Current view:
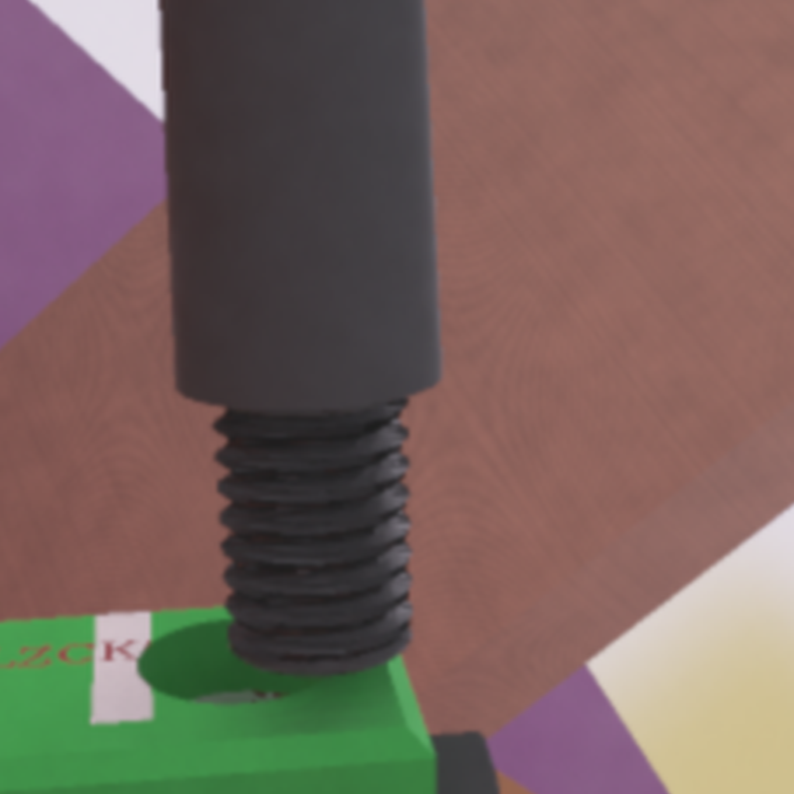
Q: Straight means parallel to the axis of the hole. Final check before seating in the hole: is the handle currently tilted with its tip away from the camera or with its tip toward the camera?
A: It is tilted with its tip 3° toward the camera.

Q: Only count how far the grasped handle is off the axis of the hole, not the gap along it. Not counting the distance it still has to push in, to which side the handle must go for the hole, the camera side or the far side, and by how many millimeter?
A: To the far side, 3.9 mm.

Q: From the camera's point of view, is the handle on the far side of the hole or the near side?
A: The near side

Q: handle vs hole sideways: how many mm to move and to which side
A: 7.1 mm, left

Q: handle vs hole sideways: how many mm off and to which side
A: 7.1 mm, right

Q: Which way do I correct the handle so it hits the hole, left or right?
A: left
